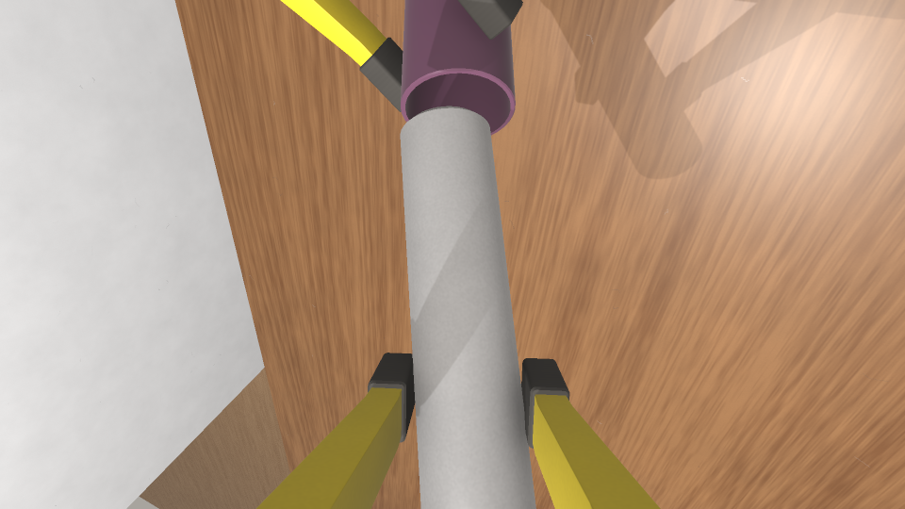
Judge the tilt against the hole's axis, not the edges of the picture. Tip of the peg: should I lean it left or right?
Right.

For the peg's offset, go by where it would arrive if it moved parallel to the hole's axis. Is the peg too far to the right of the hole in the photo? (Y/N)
N

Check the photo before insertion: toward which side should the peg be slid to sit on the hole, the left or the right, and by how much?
The right, 4 mm

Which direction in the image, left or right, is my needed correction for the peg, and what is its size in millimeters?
Right, 4 mm

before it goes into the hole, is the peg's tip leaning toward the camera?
yes

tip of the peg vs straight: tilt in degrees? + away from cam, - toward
-3.6°

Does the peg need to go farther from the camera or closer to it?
Farther from the camera, by 1 mm.

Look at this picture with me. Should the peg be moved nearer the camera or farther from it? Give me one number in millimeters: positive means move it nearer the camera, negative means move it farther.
-1 mm

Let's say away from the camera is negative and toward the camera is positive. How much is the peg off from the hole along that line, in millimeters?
+1 mm
